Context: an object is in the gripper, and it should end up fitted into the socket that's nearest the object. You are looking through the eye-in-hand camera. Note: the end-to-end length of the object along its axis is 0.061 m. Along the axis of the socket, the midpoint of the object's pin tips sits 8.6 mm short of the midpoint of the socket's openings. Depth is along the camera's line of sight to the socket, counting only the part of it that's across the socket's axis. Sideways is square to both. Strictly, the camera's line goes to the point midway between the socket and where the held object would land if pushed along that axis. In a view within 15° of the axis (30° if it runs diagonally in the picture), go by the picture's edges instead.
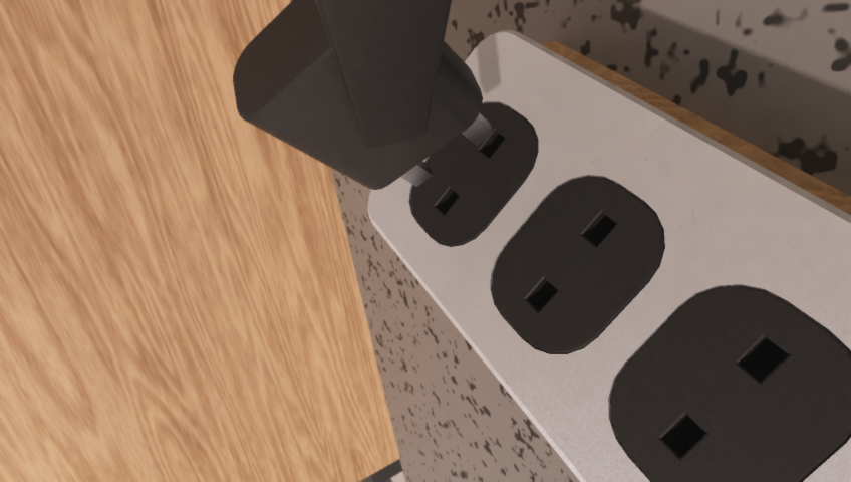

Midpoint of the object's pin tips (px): (453, 156)
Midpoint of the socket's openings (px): (468, 172)
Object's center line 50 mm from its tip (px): (333, 65)
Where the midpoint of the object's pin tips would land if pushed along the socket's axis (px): (468, 167)
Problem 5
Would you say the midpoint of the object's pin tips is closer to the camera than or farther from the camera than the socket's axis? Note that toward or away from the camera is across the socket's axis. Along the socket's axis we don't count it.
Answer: Farther
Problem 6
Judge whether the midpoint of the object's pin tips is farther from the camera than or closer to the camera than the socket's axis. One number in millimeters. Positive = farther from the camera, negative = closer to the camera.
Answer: 1
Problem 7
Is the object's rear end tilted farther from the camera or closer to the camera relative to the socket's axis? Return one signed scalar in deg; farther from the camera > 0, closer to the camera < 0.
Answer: -2
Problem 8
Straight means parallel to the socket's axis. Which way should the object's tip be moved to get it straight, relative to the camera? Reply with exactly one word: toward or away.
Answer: toward
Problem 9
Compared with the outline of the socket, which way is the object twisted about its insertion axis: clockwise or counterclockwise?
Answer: It's twisted clockwise.
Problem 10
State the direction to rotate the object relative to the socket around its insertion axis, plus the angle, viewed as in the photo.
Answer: counterclockwise, 21°
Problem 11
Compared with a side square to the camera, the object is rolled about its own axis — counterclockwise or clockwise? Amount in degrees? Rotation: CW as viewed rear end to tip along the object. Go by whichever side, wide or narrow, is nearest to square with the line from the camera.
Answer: Clockwise, 24°
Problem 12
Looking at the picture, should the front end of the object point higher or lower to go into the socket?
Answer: higher
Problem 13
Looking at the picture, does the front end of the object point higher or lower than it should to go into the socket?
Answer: lower
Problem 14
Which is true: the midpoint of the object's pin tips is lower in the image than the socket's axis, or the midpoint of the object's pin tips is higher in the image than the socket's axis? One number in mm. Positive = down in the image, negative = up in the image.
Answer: -1
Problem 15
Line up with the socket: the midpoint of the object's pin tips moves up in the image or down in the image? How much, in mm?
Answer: Down, 1 mm
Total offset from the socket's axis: 2 mm
